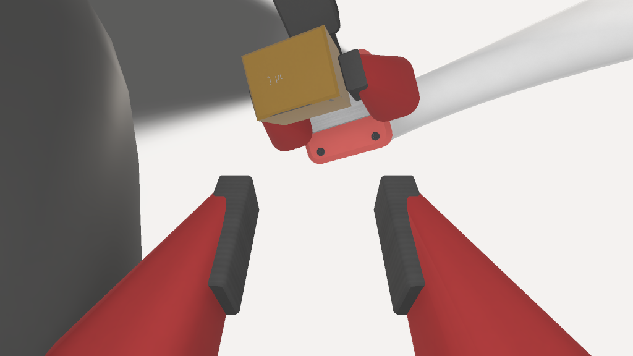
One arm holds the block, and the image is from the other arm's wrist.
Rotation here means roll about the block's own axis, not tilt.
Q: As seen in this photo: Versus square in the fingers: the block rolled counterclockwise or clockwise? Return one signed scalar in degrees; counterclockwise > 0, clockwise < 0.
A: -2
